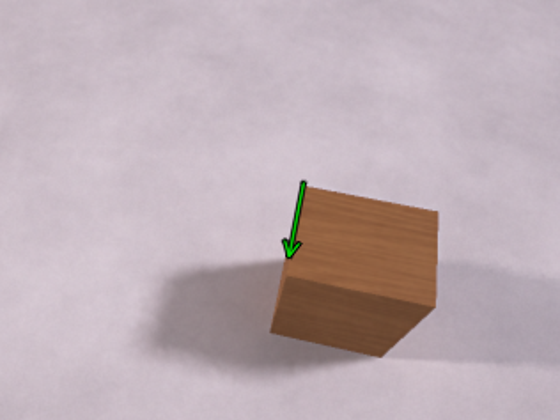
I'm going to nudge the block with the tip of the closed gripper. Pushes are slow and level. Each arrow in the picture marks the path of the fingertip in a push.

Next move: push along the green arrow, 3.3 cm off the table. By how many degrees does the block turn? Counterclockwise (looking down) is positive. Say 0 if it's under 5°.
32
